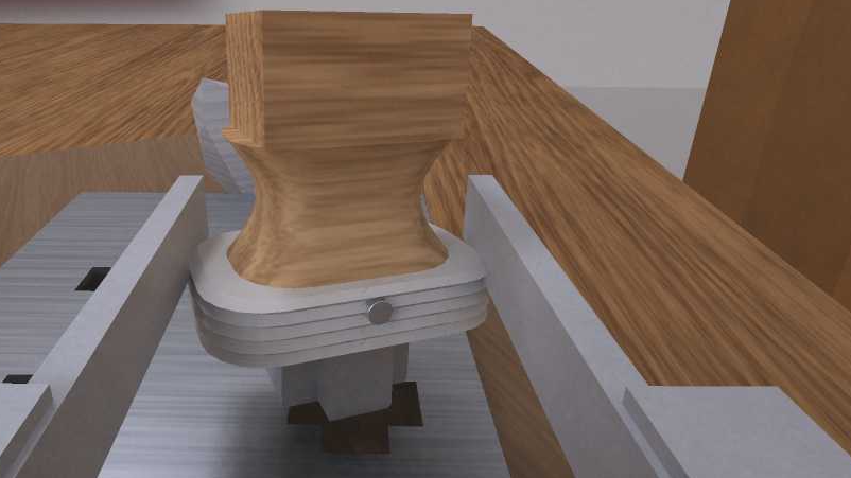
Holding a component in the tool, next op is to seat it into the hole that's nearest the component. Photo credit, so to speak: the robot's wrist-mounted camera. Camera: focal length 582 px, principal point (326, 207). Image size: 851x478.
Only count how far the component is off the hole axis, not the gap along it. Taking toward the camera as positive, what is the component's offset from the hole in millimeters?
-0.8 mm

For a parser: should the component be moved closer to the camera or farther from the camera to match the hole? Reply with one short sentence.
It should be moved closer to the camera.

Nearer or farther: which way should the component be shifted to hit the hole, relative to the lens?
Nearer

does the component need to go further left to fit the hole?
no

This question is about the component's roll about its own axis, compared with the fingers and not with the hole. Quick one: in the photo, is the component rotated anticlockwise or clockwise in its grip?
It's rotated anticlockwise in its grip.

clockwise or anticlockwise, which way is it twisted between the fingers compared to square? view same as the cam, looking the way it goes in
anticlockwise

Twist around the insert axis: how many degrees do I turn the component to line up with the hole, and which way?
21.8°, clockwise

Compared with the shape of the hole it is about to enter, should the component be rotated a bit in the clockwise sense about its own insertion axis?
Yes

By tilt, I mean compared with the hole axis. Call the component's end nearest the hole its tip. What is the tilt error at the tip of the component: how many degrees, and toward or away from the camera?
7.2° toward the camera
